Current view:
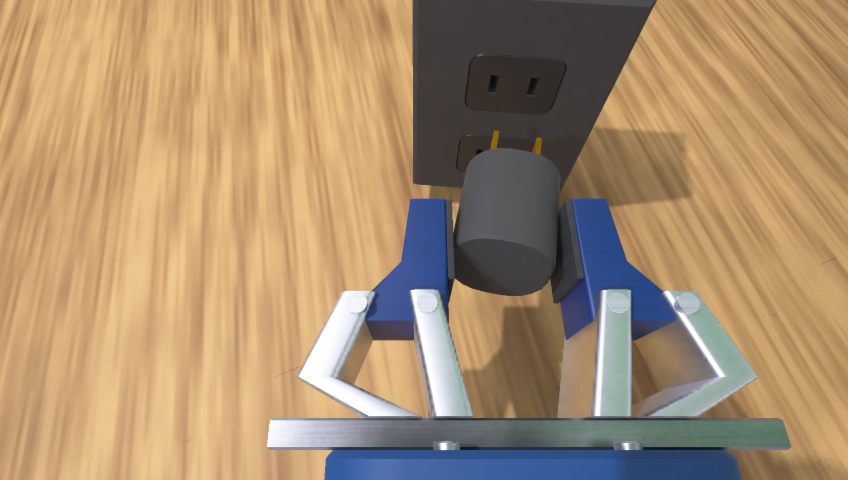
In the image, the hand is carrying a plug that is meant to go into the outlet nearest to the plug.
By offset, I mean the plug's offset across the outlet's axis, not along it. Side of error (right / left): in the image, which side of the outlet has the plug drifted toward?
Right

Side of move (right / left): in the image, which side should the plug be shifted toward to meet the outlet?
Left

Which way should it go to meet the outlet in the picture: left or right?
Left

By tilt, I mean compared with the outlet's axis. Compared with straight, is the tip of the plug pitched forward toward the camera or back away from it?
The tip is pitched back away from the camera.

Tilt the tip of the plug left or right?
Left

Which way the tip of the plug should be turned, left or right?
It should be turned to the left.

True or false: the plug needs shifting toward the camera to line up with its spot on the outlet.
True

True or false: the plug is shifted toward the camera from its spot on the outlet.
False
